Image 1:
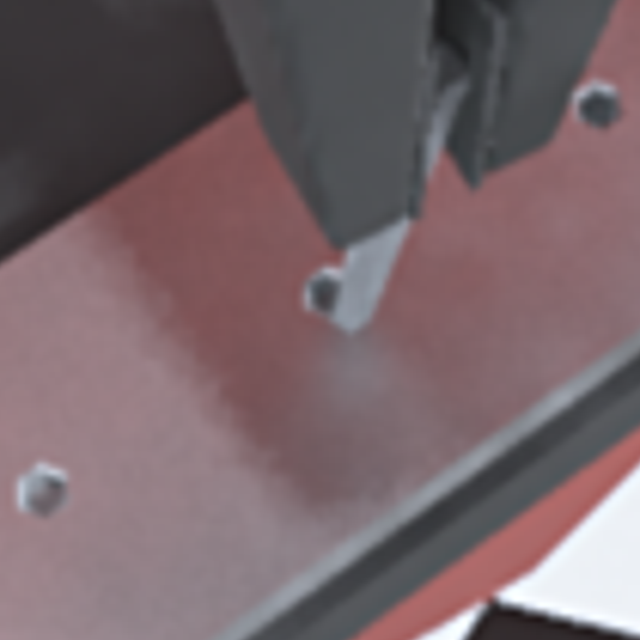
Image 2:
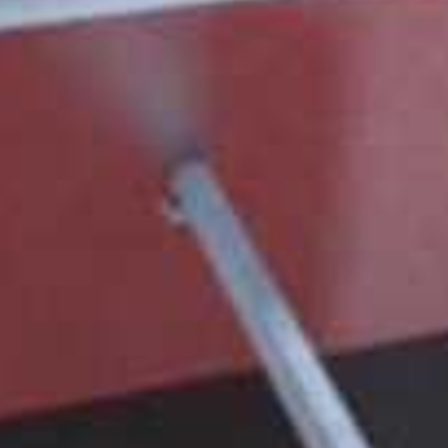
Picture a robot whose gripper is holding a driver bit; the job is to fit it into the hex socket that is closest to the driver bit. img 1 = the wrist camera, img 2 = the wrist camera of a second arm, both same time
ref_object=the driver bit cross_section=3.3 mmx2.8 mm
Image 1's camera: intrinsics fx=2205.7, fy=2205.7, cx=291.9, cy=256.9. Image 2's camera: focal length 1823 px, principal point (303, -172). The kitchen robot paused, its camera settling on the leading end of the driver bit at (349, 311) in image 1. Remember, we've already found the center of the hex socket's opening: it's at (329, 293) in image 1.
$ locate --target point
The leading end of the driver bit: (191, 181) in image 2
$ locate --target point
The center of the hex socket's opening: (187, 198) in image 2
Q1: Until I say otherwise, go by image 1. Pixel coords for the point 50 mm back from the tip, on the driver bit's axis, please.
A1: (428, 100)
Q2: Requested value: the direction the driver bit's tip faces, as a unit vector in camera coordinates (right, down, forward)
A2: [-0.06, 0.25, 0.97]
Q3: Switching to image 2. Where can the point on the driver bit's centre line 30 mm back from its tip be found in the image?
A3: (322, 422)
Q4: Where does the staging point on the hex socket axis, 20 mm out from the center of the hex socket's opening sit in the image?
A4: (265, 380)
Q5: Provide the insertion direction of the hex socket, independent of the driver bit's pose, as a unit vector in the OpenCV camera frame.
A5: [-0.31, -0.41, 0.86]
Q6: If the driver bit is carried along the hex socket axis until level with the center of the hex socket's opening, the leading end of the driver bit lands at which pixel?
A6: (186, 169)
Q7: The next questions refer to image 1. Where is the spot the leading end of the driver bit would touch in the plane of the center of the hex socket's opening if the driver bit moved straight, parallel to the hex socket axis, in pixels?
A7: (349, 318)
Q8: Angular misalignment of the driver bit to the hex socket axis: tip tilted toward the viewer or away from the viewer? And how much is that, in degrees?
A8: away, 6.0 deg
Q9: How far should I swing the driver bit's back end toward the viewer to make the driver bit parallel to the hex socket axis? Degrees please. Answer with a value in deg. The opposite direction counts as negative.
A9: -6.0
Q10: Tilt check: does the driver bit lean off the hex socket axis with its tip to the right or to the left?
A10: left
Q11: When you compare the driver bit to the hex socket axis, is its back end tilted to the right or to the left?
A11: right
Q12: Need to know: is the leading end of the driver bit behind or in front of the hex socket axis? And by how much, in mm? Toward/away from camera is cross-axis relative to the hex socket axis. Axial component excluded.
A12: in front, 2 mm
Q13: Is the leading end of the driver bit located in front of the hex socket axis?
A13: yes
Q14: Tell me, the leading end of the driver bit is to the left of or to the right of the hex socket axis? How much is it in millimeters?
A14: right, 2 mm
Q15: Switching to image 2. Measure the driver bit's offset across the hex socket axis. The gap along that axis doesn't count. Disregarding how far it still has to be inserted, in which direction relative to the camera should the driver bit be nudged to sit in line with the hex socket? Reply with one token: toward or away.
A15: away
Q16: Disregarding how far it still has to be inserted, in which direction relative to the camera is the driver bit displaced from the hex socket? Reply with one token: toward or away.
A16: toward
